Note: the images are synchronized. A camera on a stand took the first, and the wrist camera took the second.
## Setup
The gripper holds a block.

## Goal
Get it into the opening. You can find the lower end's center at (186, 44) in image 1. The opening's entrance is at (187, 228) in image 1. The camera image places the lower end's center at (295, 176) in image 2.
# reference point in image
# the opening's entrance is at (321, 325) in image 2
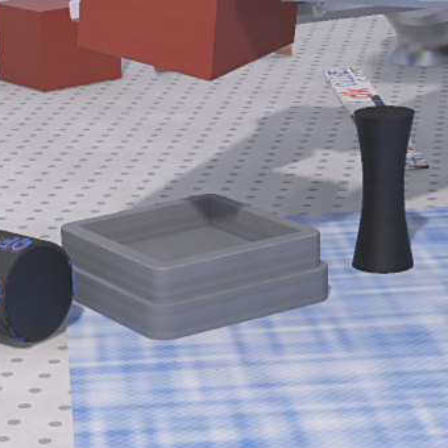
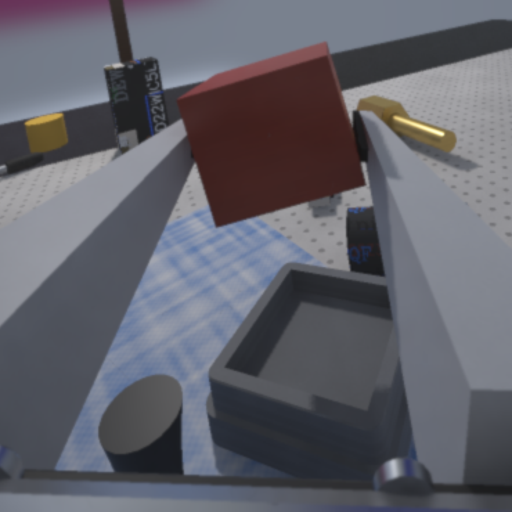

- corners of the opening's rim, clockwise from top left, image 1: (77, 225), (208, 197), (302, 230), (163, 262)
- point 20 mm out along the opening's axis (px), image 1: (185, 154)
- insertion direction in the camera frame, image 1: [0.06, 0.94, 0.32]
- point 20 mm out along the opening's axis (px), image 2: (312, 264)
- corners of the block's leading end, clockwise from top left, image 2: (244, 169), (355, 137), (366, 185), (215, 228)
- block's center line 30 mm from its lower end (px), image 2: (266, 80)
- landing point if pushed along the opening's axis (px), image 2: (318, 327)
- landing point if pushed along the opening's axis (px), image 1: (192, 227)
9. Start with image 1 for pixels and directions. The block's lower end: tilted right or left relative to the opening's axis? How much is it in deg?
left, 6°
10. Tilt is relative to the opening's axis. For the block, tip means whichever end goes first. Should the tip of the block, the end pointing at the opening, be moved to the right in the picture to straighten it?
Yes
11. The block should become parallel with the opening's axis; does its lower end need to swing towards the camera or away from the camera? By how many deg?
towards, 8°
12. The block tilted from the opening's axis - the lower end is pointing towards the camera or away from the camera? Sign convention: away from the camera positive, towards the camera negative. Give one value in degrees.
8
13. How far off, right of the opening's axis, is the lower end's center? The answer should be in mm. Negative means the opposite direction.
1
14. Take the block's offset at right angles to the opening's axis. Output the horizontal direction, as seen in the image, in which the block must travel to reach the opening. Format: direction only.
left
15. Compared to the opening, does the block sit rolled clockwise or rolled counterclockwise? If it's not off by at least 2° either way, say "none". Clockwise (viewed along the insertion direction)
counterclockwise
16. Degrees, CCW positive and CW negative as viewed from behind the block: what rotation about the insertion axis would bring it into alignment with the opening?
-23°
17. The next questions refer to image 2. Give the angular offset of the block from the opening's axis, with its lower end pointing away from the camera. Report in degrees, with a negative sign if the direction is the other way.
-5
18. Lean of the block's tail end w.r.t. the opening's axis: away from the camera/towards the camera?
away
